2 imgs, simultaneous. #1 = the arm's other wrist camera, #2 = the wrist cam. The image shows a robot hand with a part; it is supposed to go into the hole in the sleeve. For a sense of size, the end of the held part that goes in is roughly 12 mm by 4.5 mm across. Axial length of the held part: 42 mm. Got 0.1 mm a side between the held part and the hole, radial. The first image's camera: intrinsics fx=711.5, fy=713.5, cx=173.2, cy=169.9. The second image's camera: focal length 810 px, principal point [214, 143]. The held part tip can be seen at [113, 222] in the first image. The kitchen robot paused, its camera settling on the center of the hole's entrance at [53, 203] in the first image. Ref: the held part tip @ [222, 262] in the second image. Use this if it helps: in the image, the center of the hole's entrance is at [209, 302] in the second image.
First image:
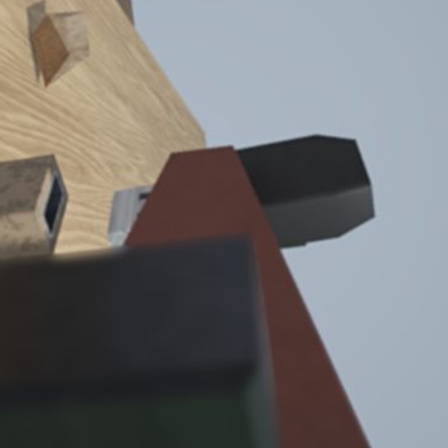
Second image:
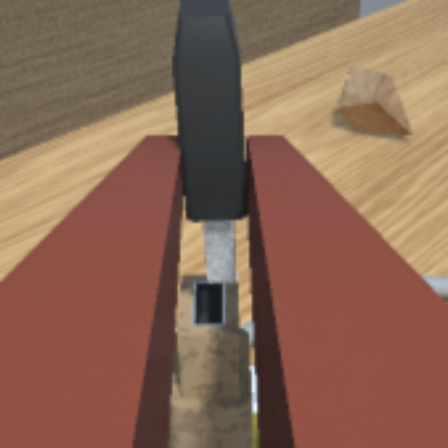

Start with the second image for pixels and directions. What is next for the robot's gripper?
Swing the part's tail end 2 deg to the right, pivoting on its tip. Shift the part 2.3 mm to the left and 4.5 mm away from the viewer. Then push it straight in.
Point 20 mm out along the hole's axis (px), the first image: [166, 187]
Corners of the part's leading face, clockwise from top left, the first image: [113, 190], [120, 211], [114, 255], [106, 234]
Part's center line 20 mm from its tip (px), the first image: [231, 201]
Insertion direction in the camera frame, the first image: [-0.98, 0.14, 0.14]
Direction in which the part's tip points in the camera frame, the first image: [-0.97, 0.18, 0.15]
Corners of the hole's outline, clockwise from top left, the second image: [195, 282], [222, 282], [223, 324], [194, 324]
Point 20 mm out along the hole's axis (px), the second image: [205, 197]
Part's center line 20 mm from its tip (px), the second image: [213, 147]
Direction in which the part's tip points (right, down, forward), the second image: [0.06, 0.92, 0.39]
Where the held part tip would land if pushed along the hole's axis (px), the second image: [223, 318]
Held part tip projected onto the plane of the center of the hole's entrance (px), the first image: [52, 230]
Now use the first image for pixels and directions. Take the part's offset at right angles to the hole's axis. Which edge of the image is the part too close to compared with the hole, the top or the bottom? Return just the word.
bottom
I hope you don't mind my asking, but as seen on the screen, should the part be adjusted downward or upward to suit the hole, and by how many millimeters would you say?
Upward, 4.5 mm
